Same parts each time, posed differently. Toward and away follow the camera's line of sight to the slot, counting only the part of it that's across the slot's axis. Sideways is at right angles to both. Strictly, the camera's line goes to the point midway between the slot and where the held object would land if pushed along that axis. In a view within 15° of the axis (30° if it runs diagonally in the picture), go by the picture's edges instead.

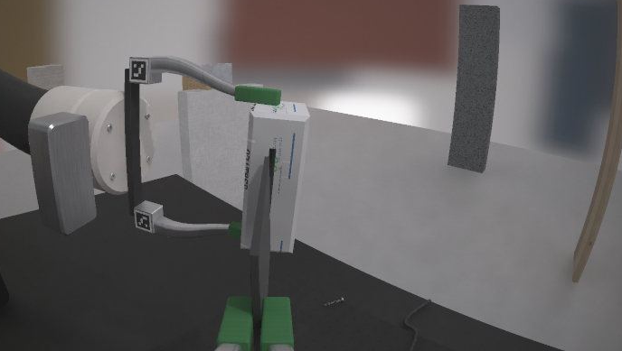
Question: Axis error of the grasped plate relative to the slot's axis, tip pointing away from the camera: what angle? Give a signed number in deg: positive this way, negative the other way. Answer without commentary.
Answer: 2.0
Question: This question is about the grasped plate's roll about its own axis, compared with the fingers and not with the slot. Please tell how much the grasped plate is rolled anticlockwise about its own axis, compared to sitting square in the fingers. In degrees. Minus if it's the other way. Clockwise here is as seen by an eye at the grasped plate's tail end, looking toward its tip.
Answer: 0.1
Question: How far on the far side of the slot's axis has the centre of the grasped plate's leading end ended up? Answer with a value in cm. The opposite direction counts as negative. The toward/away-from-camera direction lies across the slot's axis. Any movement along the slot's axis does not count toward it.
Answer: 0.3
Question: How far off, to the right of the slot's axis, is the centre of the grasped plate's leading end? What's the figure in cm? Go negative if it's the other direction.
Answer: 0.0
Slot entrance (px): (268, 195)
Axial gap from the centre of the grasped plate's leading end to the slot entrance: 0.3 cm

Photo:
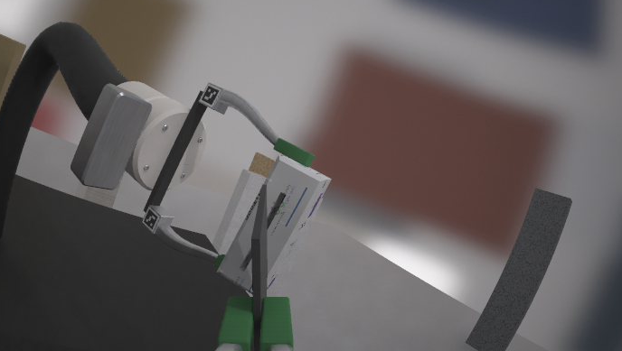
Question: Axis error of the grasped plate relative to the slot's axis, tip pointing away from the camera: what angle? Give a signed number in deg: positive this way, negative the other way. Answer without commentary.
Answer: 7.7
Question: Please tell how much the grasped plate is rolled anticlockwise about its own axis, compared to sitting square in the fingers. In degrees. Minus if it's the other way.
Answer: 0.0
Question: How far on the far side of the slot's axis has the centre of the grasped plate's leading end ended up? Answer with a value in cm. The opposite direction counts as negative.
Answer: -0.5
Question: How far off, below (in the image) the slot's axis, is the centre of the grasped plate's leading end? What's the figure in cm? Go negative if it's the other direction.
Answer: 0.0
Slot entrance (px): (261, 233)
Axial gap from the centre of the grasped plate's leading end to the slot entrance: 0.9 cm

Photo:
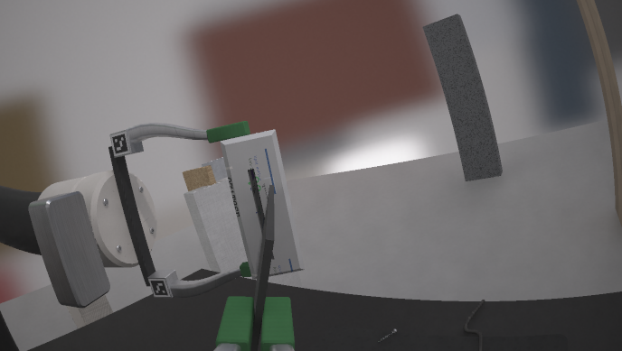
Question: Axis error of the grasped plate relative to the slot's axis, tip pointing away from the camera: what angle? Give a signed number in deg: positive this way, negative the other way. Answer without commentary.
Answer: 0.0
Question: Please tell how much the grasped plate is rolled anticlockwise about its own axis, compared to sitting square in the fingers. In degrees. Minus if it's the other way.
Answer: -8.0
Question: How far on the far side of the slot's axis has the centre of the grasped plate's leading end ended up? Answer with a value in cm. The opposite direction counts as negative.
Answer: 0.8
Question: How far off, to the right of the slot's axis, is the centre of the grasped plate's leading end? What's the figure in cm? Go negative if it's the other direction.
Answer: 0.3
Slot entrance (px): (261, 216)
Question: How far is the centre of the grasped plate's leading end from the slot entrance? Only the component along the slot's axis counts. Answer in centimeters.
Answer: Can't tell exactly from nearly end-on: roughly 0 to 0.5 cm. A look from the side would settle it.

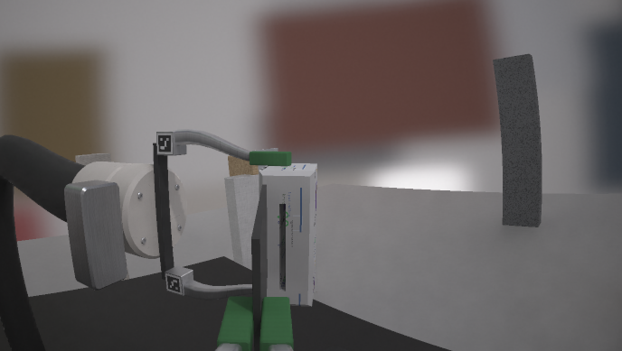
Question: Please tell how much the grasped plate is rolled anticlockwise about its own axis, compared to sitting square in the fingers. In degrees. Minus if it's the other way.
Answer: 0.0
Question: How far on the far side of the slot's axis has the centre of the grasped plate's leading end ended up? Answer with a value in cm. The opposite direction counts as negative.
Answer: -0.7
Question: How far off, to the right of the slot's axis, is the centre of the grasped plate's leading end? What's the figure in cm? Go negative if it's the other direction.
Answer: -1.3
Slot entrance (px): (282, 249)
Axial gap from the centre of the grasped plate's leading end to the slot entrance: 0.4 cm

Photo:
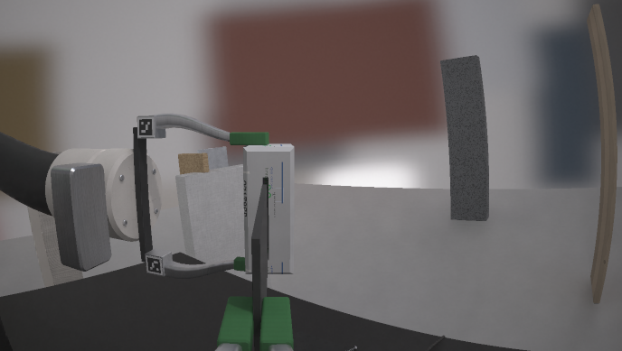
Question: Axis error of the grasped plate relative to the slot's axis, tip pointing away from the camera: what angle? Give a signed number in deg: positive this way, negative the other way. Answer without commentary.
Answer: 0.0
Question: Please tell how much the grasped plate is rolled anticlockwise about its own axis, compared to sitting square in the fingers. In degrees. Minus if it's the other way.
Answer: 0.0
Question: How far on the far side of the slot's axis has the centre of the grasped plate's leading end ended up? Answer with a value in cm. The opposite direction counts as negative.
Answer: 0.0
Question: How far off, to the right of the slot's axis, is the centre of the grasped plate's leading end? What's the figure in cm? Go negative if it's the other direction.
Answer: 0.0
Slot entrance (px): (265, 220)
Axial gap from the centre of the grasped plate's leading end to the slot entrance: 2.3 cm

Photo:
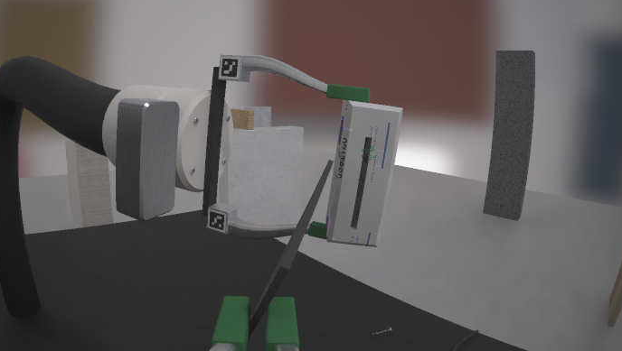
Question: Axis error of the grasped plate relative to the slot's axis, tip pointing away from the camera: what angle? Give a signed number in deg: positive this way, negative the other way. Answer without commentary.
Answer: -5.0
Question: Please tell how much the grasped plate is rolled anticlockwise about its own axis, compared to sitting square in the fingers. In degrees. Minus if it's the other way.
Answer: -21.8
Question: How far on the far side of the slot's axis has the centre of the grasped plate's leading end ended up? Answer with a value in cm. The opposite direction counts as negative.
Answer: 0.1
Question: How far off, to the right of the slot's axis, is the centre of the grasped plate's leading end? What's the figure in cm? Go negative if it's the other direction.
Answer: -2.8
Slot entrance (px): (361, 184)
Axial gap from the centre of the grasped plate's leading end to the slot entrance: 1.1 cm

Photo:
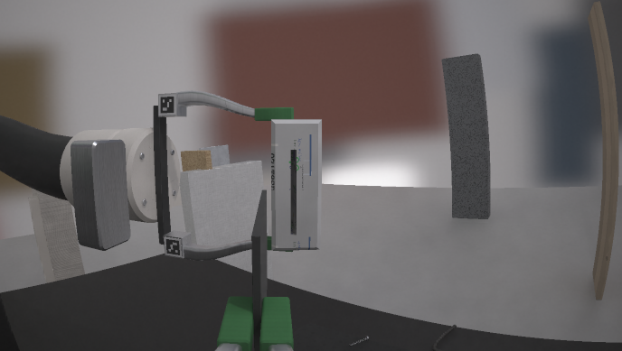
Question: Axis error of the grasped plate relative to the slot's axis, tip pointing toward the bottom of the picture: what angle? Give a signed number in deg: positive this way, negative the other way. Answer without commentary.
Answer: 2.1
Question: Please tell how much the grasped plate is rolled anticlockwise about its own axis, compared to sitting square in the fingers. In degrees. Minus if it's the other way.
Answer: 0.0
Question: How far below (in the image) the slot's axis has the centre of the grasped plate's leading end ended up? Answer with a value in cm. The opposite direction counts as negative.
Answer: 1.9
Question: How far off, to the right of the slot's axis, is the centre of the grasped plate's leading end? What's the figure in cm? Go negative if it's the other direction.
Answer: -1.7
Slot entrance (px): (293, 193)
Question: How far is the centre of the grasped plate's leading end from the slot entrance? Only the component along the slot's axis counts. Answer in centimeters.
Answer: Can't tell exactly from nearly end-on: roughly 0.5 to 2.7 cm. A look from the side would settle it.

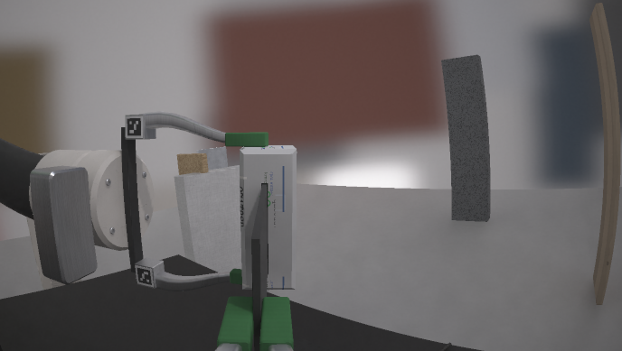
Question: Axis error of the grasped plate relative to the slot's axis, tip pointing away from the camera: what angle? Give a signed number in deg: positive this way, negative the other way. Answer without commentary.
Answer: 0.0
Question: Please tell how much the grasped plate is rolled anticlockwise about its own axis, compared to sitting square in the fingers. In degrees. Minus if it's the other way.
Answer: 0.0
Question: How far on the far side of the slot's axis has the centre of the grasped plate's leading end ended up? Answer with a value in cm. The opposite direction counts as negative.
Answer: 0.0
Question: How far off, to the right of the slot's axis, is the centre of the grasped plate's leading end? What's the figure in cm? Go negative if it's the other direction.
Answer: 0.0
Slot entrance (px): (264, 230)
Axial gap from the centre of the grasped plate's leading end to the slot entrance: 0.0 cm
